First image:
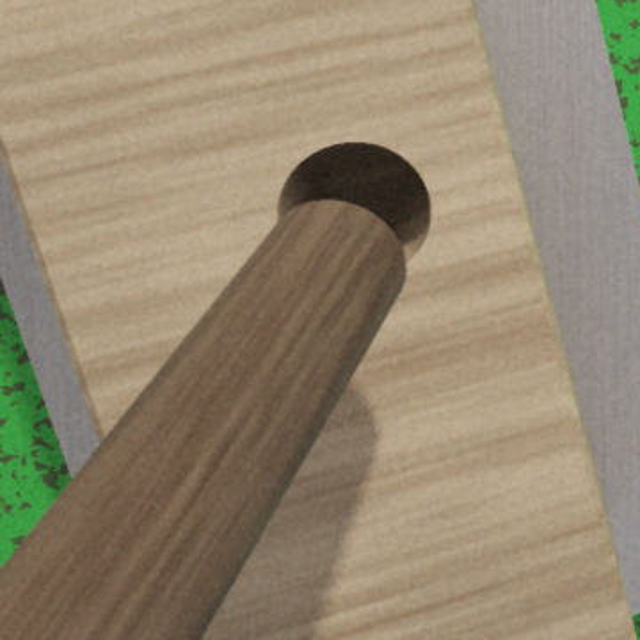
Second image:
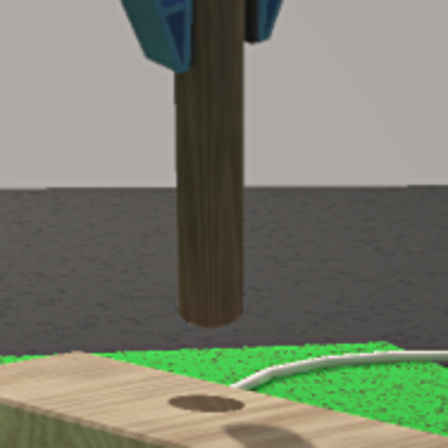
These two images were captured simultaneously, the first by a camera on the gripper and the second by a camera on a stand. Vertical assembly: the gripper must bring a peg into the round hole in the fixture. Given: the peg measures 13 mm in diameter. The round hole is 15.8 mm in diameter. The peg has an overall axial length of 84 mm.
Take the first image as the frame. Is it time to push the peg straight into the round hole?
Not yet. Swing the peg's rear end 15° right and 13° toward the top of the picture, pivoting on its tip. Then push it straight in.
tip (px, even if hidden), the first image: x=341, y=254
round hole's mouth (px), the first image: x=355, y=213
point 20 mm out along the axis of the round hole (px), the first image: x=341, y=264
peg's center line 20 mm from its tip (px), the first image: x=261, y=372
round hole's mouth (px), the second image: x=206, y=403
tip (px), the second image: x=210, y=315
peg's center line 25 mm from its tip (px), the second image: x=209, y=206
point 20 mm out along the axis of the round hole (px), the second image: x=212, y=308
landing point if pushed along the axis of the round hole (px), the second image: x=204, y=403
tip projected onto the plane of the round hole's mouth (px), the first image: x=354, y=208
